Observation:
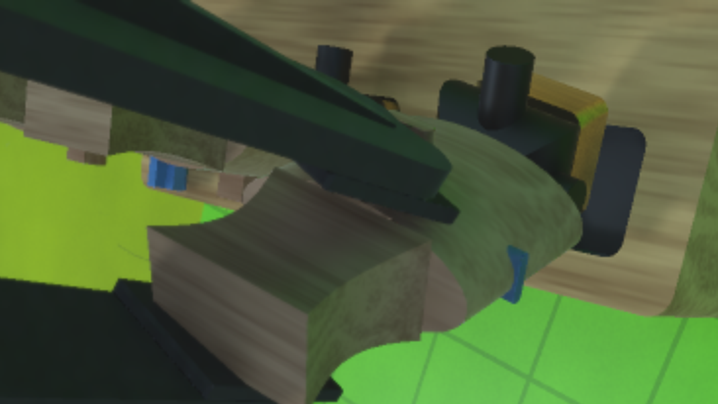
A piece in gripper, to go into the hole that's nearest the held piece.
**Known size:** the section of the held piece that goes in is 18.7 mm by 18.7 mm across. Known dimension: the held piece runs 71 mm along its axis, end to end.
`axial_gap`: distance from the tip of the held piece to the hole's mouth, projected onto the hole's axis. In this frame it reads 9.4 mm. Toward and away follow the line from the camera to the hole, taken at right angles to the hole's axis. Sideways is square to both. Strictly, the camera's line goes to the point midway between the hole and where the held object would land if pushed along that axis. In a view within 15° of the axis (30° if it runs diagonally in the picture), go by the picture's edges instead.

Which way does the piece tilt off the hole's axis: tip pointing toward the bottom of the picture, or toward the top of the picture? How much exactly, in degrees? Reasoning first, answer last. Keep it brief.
Tip at (557, 134)
50 mm back along its center line: (345, 254)
If it were straight, that would be at (323, 78)
The difference has a component of 167.3 px toward the bottom of the picture
At about 8.4 px/mm, that's 167.3 / 8.4 = 19.9 mm
Its tail end leans asin(19.9 / 50) = 23° that way, so its tip points toward the top of the picture
Final answer: up, 23°
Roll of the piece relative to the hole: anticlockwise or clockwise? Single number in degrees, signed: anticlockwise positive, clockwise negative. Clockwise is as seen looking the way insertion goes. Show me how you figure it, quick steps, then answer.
Across its tip, its midline runs from (548, 179) to (566, 85)
Matched to the hole, that would run from (557, 181) to (556, 83)
So it's rolled about 13° clockwise
Final answer: -13
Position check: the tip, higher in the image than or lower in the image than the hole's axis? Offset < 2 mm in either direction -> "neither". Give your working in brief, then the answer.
Tip at (557, 134), hole at (580, 187)
Gap along the axis ≈ 9.4 mm
Pushed straight in, it lands at (590, 141)
Its miss has a component of 46.4 px toward the top of the picture
Scale that way ≈ 6.53 px/mm
Offset = 46.4 / 6.53 = 7.1 mm
Final answer: higher
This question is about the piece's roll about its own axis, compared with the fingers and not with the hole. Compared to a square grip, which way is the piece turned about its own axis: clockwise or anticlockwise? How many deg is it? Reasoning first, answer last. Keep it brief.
Across its tip, its midline runs from (548, 179) to (566, 85)
Square in the fingers, that would run from (538, 173) to (577, 91)
So it's rolled about 15° anticlockwise
Final answer: anticlockwise, 15°
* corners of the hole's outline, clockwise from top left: (544, 116), (650, 129), (618, 260), (518, 238)
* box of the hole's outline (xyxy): [518, 116, 650, 260]
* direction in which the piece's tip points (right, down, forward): [0.65, -0.50, 0.58]
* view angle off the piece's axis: 36°
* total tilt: 24°
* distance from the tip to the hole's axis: 7.1 mm
